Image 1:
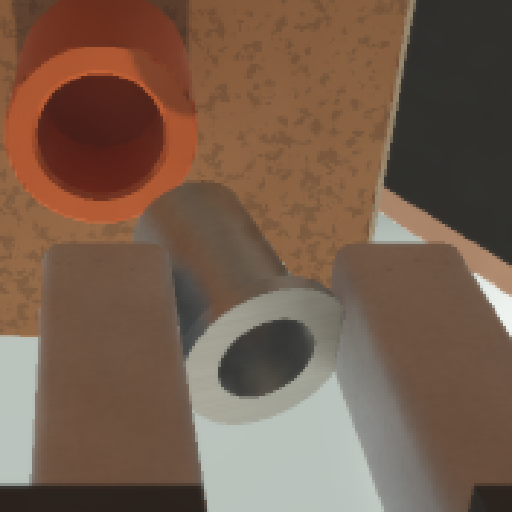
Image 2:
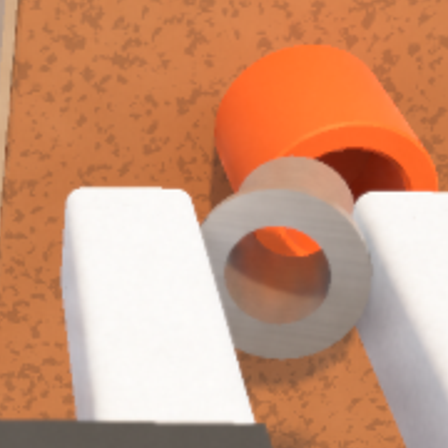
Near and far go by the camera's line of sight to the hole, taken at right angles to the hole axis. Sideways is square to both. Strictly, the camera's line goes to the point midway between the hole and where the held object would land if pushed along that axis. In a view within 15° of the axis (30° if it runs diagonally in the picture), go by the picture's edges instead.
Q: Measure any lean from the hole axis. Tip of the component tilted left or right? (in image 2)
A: Right
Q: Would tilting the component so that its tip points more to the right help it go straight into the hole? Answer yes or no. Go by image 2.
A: no
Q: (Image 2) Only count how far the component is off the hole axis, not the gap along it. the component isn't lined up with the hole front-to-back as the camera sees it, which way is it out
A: forward, toward the camera
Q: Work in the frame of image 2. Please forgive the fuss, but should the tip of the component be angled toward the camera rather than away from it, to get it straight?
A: Yes
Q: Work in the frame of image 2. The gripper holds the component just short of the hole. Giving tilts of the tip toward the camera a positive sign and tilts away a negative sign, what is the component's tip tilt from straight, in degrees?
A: -20°
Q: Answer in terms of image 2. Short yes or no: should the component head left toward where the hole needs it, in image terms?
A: No
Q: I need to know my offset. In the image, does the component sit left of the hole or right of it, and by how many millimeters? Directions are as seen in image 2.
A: Left of it, 5.7 mm
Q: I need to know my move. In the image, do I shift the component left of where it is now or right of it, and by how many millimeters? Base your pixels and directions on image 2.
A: Right of it, 5.7 mm
